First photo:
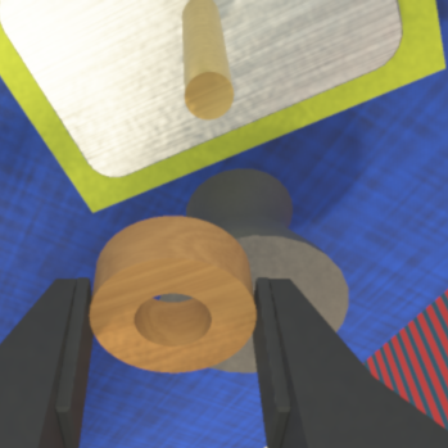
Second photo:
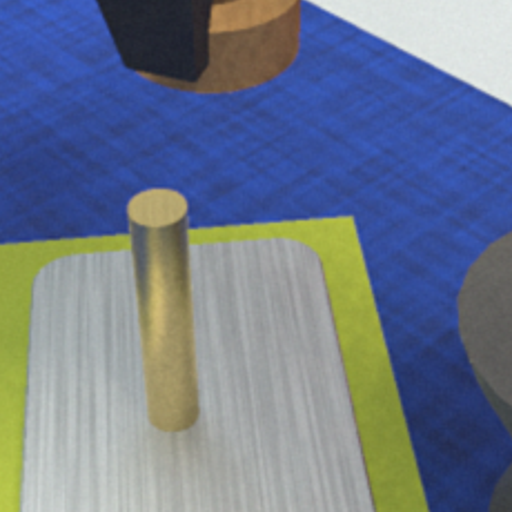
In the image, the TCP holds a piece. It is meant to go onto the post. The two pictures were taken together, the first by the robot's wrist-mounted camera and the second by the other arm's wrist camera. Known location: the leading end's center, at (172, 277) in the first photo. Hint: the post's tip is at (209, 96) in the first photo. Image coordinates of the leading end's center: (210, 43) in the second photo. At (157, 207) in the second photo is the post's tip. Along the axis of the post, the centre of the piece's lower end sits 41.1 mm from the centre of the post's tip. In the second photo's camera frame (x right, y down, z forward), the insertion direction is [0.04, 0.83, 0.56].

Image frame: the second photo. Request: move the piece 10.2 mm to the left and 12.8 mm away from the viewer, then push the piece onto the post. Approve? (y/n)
Yes. It's already straight, so go ahead.
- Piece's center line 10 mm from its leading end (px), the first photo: (172, 319)
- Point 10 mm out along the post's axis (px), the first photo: (211, 118)
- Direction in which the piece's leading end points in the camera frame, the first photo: [0.00, -0.70, 0.71]
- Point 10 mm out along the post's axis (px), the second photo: (153, 161)
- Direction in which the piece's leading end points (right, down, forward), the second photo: [0.00, 0.82, 0.57]
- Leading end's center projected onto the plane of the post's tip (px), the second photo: (219, 251)
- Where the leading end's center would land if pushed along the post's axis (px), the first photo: (173, 158)
